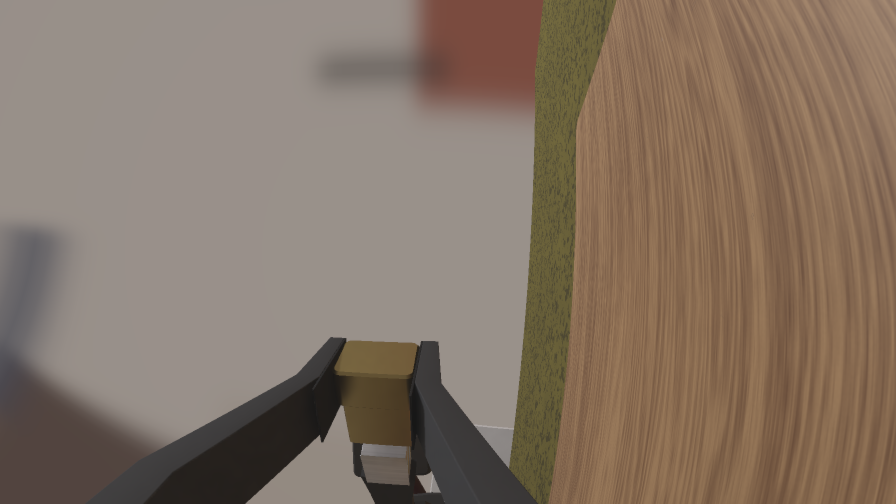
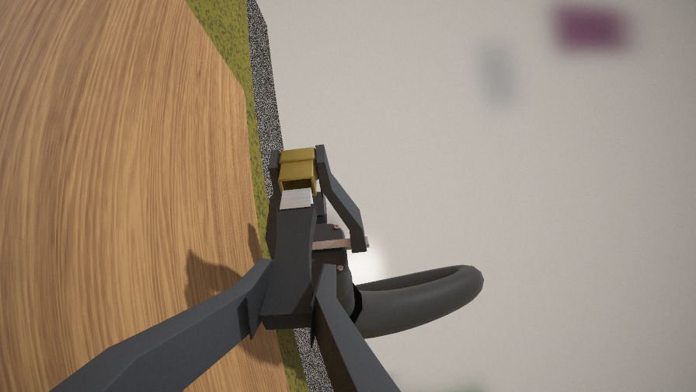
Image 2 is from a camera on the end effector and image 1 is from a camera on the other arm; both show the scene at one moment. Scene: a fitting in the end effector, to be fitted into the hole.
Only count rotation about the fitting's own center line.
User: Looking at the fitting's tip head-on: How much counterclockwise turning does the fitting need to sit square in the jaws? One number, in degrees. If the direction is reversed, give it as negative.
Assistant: 5.6
